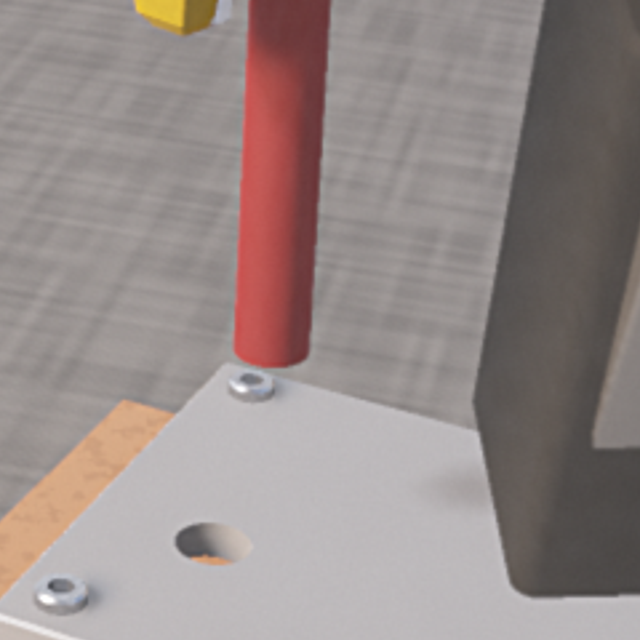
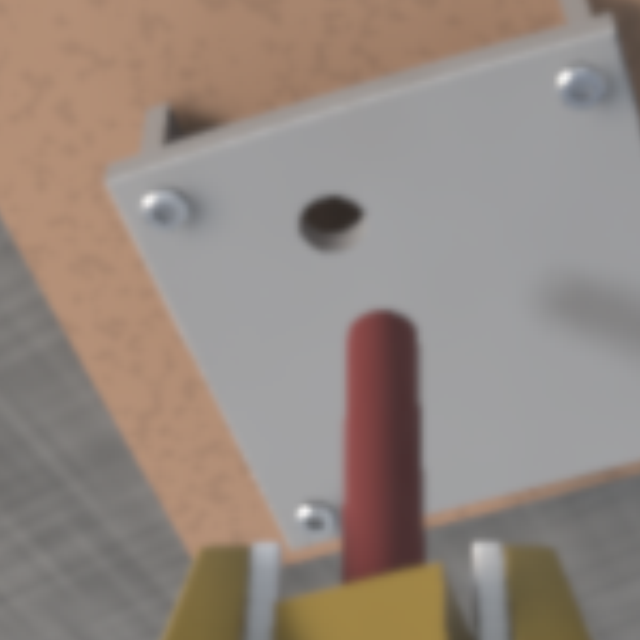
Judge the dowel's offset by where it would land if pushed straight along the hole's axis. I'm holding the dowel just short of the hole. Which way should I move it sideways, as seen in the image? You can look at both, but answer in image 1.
Left.

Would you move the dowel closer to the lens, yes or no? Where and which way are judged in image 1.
Yes

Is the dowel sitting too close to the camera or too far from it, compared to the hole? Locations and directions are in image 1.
Too far

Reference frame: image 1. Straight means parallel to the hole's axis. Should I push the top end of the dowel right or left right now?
Right

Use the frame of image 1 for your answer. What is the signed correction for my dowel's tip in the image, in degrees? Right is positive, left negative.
-2°
